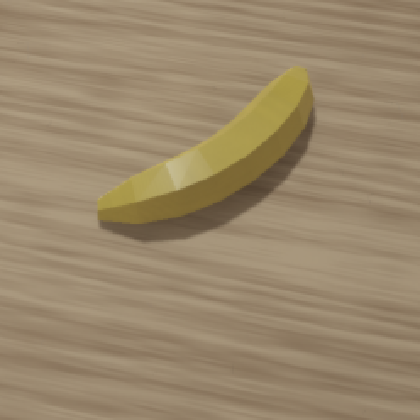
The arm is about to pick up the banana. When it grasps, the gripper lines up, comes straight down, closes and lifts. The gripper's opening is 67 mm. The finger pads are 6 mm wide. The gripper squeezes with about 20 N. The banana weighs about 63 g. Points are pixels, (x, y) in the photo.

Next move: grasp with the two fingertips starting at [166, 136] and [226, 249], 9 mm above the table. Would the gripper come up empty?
No
